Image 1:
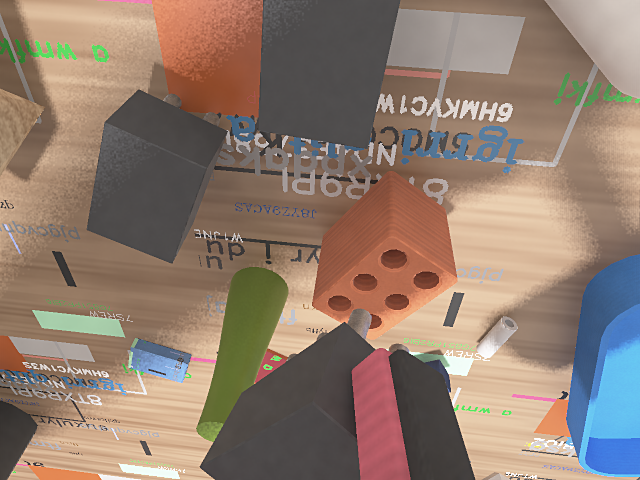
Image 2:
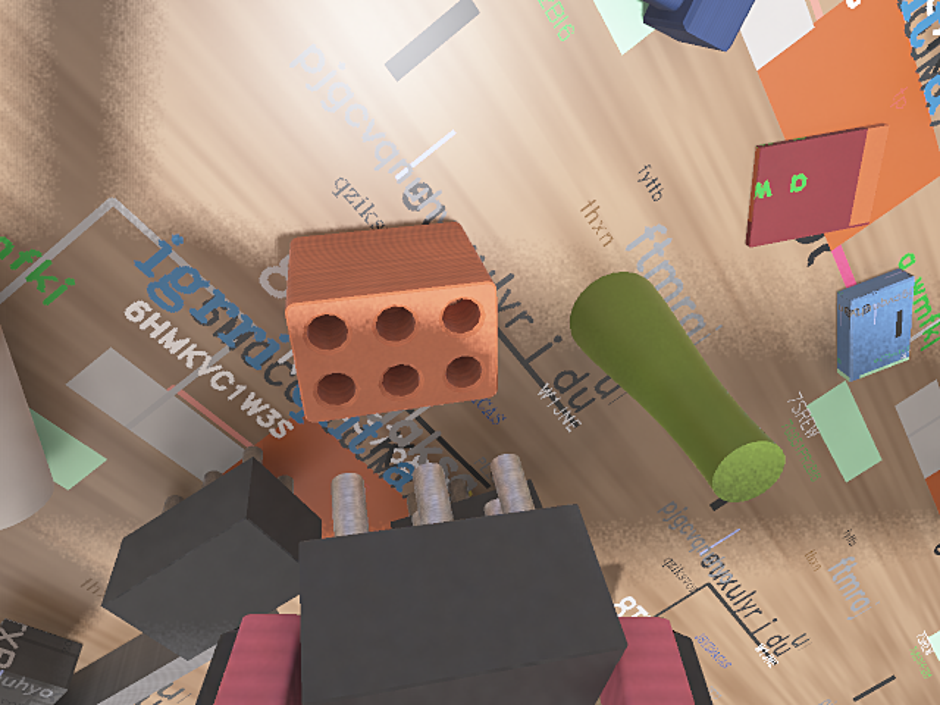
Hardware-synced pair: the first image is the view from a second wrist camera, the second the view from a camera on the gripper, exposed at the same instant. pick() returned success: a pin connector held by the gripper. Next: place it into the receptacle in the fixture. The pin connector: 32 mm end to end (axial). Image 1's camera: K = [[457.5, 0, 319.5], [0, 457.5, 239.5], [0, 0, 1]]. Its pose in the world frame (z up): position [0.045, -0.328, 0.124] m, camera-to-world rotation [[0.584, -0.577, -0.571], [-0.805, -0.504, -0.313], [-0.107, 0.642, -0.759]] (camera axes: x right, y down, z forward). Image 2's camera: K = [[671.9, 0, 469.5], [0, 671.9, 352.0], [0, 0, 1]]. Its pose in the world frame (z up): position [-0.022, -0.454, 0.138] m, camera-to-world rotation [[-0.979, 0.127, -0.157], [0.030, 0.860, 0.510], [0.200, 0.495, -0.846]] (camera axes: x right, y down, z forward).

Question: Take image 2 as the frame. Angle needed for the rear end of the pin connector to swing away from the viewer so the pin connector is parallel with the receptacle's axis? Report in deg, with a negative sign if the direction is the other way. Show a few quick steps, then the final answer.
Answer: Leading end at (427, 495)
30 mm back along its center line: (462, 694)
If it were straight, that would be at (463, 664)
The difference has a component of 36.1 px away from the viewer
At about 4.91 px/mm, that's 36.1 / 4.91 = 7.4 mm
Its rear end leans asin(7.4 / 30) = 14° that way, so its leading end points toward the viewer
So: -14

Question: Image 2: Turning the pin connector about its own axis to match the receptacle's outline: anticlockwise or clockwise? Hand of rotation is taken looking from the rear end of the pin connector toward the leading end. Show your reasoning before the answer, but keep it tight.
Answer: Across its leading end, its midline runs from (339, 506) to (511, 484)
Matched to the receptacle, that would run from (339, 508) to (511, 481)
So it's rolled about 3° clockwise
So: anticlockwise

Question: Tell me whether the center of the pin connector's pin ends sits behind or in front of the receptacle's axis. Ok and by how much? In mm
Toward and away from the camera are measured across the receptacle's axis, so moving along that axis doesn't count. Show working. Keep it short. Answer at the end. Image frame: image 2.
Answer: Image 2: leading end at (427, 495), receptacle at (398, 355)
Image 1: leading end at (345, 356), receptacle at (381, 294)
Let g be the gap along the axis, d the offset away from image 2's camera, and s the offset to the right in image 2
s ≈ -0.4 mm
In image 2 it looks 22.4 mm out along the axis: 0.51 g + 0.86 d = 22.4
In image 1 it looks 14.9 mm out along the axis: 0.73 g - 0.39 d + 0.56 s = 14.9
Solving: g = 26.3 mm, d = 10.4 mm
So: 10.4 mm behind

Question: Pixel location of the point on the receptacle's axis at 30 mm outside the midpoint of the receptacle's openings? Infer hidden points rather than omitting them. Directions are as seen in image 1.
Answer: (380, 386)

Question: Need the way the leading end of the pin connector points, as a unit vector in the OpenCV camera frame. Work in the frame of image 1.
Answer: [0.30, -0.49, 0.82]

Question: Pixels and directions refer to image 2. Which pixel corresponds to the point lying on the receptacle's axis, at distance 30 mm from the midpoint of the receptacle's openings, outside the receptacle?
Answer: (421, 458)

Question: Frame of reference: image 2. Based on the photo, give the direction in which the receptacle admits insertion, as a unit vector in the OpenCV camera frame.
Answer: [-0.20, -0.49, 0.85]

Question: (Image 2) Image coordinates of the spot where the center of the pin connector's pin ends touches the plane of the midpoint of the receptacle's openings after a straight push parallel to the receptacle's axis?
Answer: (406, 401)

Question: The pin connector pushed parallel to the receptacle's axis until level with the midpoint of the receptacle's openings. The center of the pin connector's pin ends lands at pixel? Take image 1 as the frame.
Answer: (351, 278)

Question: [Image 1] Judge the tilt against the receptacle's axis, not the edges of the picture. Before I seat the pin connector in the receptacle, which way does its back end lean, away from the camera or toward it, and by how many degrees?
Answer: Toward the camera, by 9 degrees.
